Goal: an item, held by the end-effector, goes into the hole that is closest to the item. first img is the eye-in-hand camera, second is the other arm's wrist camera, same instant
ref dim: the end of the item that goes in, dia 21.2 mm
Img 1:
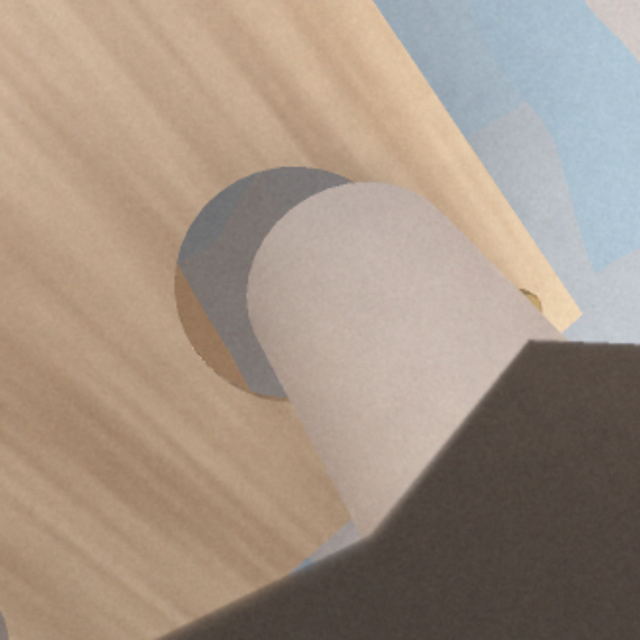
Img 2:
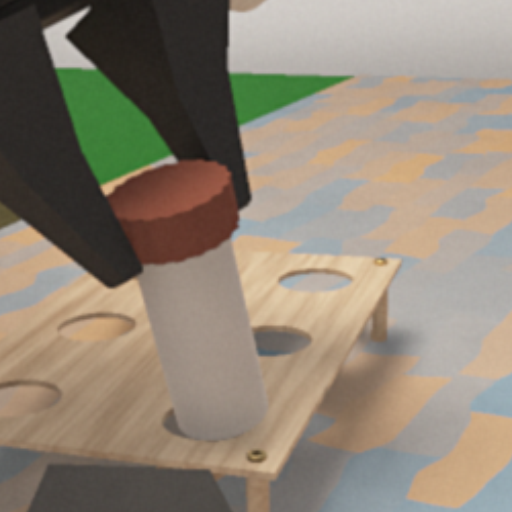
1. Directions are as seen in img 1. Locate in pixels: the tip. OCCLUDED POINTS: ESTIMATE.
[358, 286]
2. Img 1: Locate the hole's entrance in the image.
[301, 289]
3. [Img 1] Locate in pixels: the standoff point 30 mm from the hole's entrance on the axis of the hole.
[400, 377]
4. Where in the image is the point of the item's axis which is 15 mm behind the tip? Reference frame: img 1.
[414, 362]
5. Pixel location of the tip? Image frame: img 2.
[223, 415]
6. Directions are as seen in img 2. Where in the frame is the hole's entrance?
[210, 418]
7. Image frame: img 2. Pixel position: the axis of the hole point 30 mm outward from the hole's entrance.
[205, 297]
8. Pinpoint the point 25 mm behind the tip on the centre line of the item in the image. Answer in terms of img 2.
[200, 323]
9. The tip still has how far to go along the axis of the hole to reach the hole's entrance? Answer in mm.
2 mm
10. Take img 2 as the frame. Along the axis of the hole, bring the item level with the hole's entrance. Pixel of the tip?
[223, 425]
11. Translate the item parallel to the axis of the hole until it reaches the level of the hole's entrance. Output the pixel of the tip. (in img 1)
[351, 281]
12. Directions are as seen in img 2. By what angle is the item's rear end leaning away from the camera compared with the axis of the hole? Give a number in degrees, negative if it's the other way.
-10
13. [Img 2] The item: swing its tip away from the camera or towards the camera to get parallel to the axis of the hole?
towards
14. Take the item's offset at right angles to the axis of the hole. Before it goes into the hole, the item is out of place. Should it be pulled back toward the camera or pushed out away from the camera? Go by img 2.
Pushed out
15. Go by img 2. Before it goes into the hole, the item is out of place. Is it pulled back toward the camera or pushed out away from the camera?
Pulled back
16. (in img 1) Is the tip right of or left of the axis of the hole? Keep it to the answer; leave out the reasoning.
right
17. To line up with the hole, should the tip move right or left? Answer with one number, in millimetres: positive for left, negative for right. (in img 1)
5
